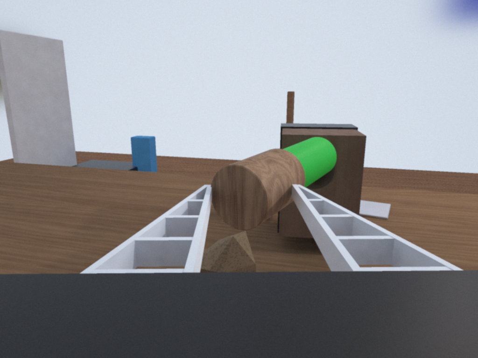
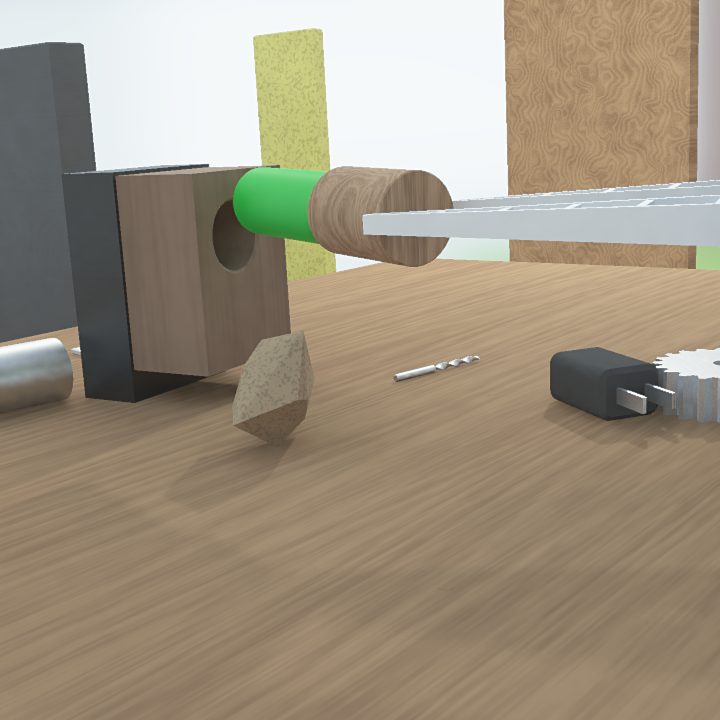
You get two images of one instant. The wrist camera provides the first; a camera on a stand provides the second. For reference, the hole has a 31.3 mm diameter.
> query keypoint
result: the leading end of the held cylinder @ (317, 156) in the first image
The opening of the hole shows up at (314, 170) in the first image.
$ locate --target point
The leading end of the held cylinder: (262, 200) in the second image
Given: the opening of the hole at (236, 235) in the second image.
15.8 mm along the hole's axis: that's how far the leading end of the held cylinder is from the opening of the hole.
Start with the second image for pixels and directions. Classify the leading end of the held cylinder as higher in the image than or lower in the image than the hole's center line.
Higher

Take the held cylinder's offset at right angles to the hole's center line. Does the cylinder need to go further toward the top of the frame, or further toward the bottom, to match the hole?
Further toward the bottom

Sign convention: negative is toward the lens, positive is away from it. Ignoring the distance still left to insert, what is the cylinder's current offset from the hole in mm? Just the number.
-1

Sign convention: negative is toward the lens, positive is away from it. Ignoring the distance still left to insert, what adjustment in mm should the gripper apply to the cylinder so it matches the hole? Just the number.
1

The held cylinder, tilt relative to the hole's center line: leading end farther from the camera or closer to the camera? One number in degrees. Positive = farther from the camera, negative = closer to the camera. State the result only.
+25

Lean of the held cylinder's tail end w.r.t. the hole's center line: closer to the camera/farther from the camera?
Closer

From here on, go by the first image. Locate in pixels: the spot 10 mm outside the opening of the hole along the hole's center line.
(315, 173)

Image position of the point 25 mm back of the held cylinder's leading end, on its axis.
(304, 162)

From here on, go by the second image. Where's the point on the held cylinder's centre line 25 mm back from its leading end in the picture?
(292, 204)

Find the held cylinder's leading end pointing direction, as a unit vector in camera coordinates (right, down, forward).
[-0.56, -0.17, 0.81]

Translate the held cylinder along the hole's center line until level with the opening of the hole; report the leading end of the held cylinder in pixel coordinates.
(233, 201)

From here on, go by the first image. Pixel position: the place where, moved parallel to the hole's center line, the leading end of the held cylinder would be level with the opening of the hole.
(315, 152)
